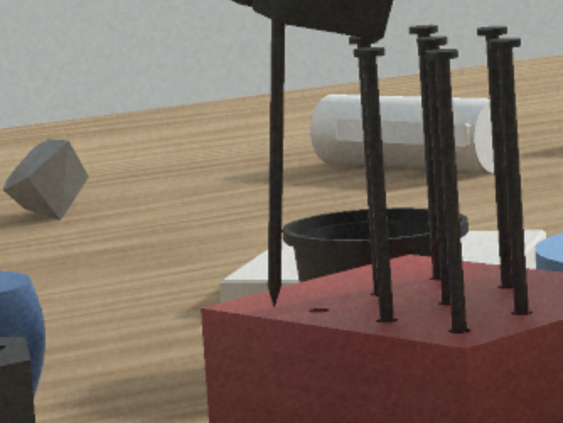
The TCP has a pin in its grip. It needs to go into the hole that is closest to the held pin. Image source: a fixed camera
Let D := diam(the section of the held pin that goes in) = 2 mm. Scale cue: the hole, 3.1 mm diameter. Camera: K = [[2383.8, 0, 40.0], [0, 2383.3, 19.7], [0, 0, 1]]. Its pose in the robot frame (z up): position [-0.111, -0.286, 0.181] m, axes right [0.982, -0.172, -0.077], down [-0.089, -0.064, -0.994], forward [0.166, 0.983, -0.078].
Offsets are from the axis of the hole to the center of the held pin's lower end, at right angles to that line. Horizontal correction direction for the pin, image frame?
right
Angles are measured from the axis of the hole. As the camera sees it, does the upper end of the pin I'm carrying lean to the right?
Yes
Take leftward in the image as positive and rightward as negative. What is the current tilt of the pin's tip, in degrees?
4.7°
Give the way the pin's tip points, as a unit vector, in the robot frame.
[-0.05, 0.12, -0.99]
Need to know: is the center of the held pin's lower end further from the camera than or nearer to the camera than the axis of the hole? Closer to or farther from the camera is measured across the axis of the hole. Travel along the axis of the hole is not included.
Nearer
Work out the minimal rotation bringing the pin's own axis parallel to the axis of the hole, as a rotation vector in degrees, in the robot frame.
[-7, -3, 0]
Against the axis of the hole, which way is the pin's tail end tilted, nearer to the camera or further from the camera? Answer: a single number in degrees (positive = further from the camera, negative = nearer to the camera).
-5.6
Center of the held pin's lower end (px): (274, 306)
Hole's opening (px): (318, 310)
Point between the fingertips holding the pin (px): (297, 16)
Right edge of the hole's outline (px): (329, 309)
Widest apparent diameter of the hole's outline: 22 px
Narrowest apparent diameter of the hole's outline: 4 px
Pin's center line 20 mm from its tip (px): (276, 170)
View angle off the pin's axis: 72.7 degrees
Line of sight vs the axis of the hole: 78.1 degrees
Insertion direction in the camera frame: [0.08, 0.99, 0.08]
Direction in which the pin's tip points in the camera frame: [0.00, 0.98, 0.18]
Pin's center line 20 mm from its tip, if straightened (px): (264, 168)
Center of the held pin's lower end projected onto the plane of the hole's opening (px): (274, 317)
